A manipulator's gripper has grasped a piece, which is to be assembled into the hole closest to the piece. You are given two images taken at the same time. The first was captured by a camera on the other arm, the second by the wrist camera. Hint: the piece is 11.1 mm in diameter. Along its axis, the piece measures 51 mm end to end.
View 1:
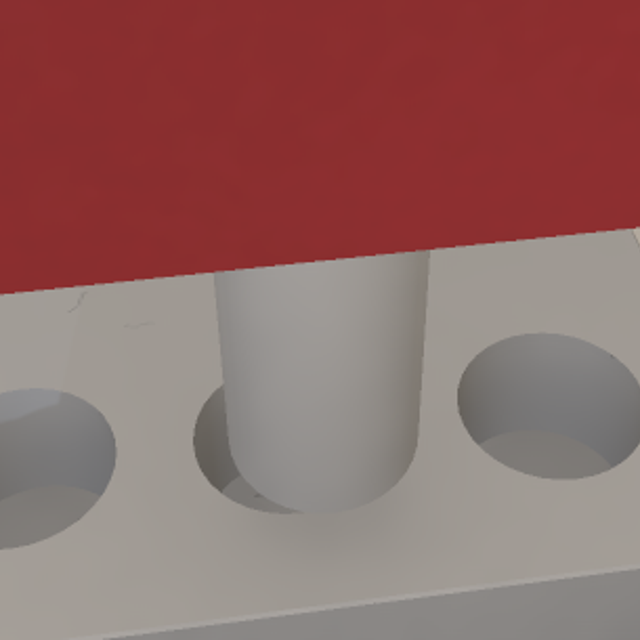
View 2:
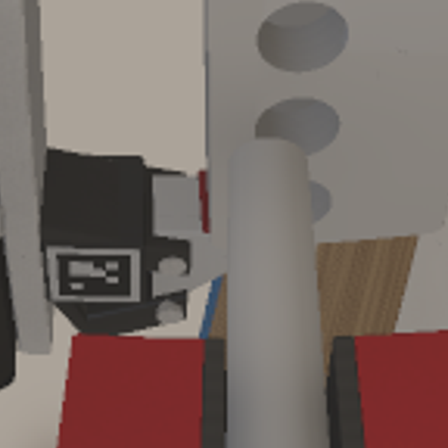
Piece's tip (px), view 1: (323, 430)
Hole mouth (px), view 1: (290, 432)
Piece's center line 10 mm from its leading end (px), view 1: (322, 316)
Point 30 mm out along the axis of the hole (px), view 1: (270, 36)
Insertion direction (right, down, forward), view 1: [0.00, 0.80, 0.60]
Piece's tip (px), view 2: (268, 165)
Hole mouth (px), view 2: (297, 128)
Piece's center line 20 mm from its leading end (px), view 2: (272, 277)
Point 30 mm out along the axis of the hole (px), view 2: (324, 295)
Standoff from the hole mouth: 5 mm
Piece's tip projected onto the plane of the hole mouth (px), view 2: (264, 138)
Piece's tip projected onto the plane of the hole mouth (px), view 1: (325, 488)
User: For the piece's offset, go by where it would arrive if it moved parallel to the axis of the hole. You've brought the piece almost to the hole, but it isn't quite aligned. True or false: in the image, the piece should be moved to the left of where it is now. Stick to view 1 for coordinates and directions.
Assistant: True
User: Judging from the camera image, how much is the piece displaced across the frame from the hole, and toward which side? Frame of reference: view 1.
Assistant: 2 mm toward the right
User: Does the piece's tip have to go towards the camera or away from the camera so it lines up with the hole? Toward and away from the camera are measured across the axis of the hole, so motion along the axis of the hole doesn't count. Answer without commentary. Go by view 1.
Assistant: Away
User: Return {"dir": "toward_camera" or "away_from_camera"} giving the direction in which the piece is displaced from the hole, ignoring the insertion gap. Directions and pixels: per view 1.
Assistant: {"dir": "toward_camera"}
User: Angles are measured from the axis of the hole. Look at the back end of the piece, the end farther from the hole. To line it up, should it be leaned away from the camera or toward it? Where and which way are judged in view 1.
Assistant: Away
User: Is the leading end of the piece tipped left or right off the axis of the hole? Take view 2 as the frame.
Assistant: Right
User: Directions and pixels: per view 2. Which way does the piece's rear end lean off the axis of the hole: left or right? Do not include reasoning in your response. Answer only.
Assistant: Left
